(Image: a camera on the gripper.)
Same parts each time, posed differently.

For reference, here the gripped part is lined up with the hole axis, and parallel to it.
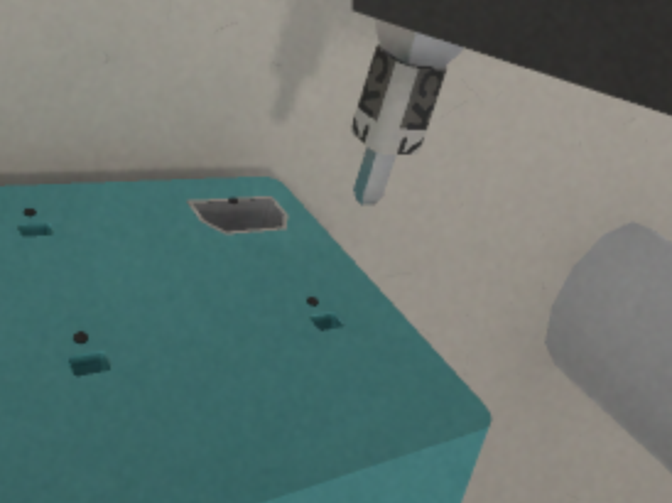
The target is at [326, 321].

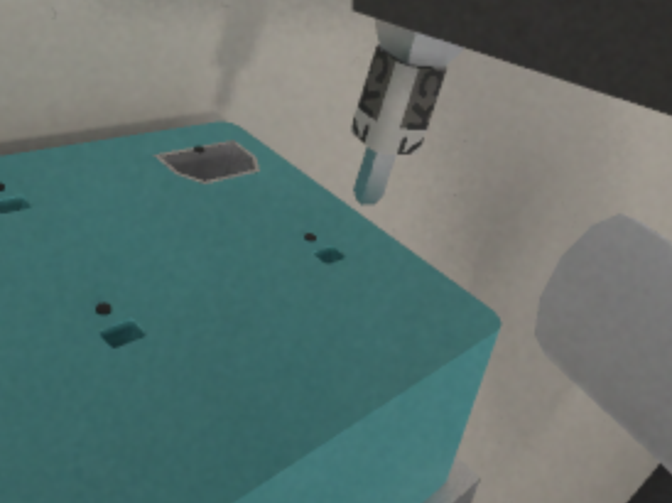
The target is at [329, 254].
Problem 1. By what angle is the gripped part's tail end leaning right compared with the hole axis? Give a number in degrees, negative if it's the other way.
+1
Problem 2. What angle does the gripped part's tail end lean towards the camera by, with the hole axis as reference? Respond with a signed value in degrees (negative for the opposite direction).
-1

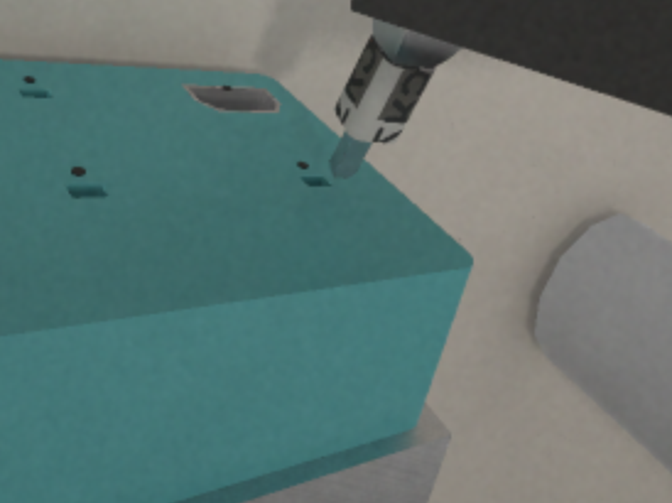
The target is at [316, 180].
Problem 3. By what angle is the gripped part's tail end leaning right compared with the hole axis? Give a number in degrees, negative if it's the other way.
+9
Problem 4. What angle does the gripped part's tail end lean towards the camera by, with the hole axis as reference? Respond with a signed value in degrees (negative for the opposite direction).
+10

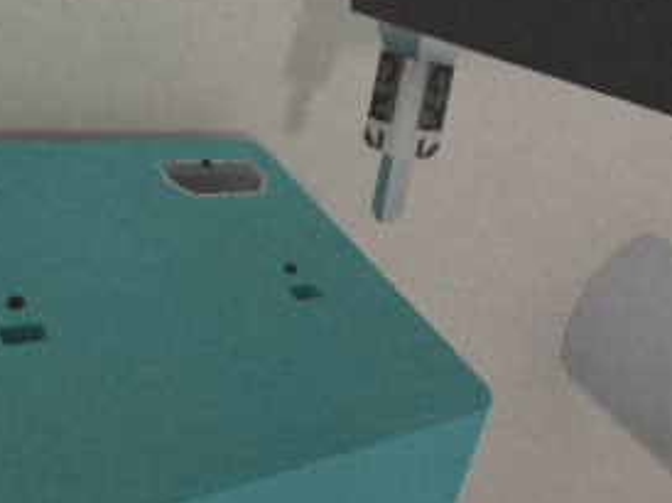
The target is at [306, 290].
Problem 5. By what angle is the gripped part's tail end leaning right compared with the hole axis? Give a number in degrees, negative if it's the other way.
-6
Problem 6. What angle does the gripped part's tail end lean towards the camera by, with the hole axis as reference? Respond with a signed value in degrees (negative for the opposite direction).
-11

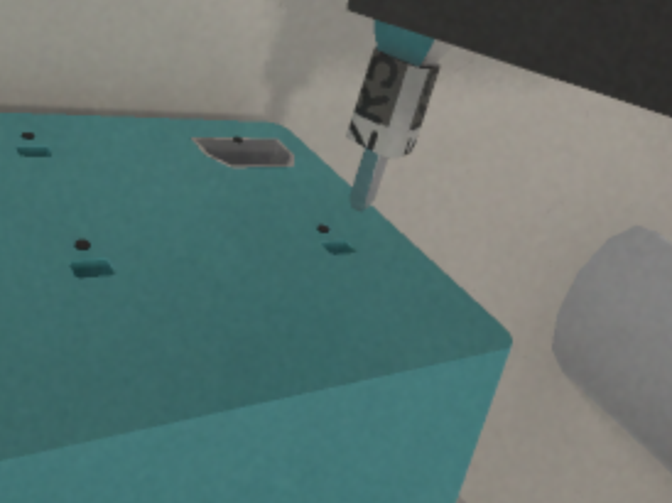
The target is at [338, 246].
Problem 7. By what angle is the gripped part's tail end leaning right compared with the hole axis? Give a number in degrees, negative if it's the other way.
0
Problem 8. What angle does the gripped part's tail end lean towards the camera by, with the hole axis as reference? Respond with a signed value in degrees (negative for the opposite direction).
-2

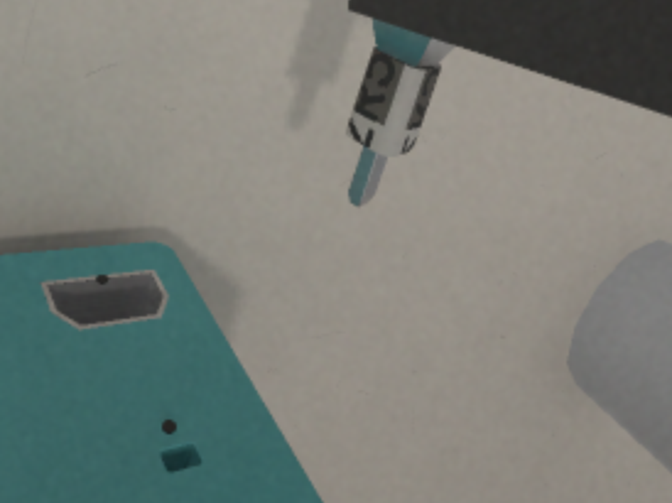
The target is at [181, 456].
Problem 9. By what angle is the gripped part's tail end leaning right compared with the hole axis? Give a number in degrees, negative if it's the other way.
0
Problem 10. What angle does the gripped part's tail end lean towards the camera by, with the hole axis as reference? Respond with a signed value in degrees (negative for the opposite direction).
-2

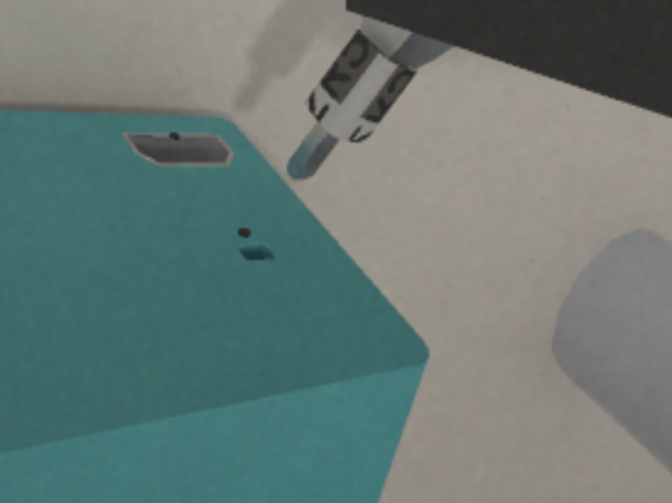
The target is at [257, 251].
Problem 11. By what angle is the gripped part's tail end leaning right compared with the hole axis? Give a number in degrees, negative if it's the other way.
+19
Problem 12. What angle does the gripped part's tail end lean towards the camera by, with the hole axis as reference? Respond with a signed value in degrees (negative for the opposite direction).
-2

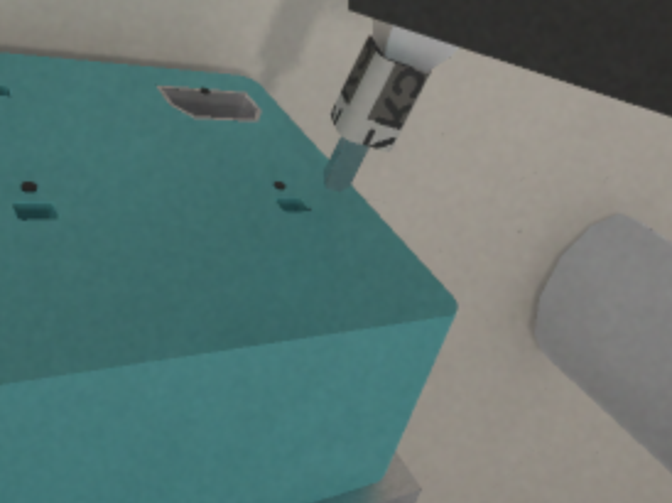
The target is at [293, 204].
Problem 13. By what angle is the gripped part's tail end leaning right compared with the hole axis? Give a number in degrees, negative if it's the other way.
+5
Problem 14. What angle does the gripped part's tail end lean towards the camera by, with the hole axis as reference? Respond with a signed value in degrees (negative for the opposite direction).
+1
